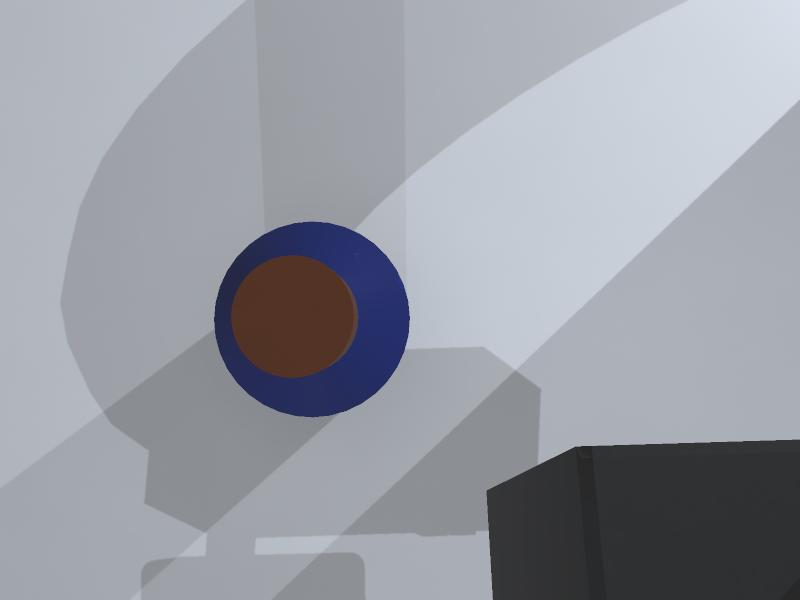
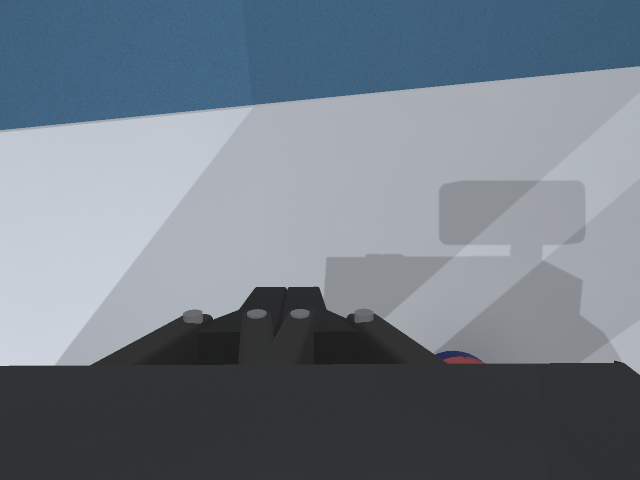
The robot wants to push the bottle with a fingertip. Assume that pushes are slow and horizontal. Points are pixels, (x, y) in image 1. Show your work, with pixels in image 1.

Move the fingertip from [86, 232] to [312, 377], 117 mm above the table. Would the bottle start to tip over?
Center of mass: [324, 320]
The push is 117 mm up, and the edge of the base is 27 mm past the center of mass.
Tipping takes table friction over about 0.2, and most tables have more.
Answer: Yes.
